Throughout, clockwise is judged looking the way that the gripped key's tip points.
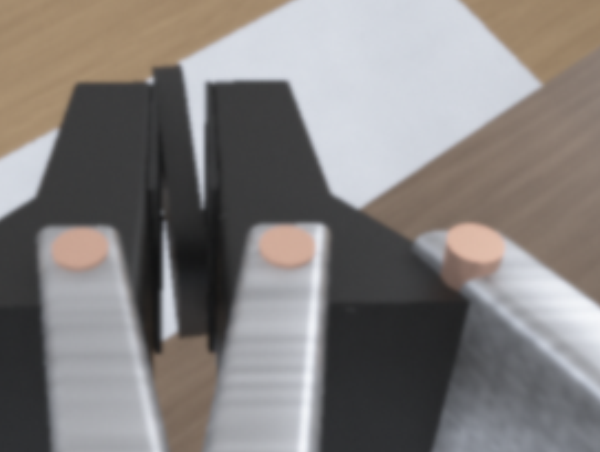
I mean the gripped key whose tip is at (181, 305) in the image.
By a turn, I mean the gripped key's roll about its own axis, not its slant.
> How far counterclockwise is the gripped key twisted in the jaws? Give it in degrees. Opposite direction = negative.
6.0
